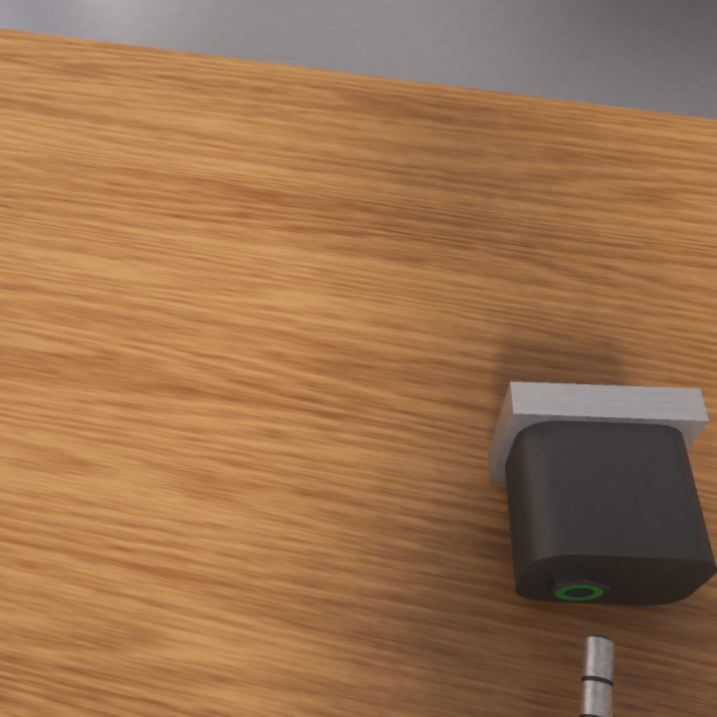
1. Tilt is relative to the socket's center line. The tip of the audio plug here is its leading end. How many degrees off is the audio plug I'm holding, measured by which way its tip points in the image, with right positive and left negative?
11°
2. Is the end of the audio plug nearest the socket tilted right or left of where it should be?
right
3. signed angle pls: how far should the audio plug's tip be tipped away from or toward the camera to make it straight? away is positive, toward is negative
-4°
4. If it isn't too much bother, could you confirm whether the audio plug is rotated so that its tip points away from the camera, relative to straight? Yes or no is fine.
Yes
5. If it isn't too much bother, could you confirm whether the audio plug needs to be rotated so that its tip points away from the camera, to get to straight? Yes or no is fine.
No
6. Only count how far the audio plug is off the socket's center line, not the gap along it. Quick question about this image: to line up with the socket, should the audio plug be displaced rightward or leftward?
It should be displaced leftward.
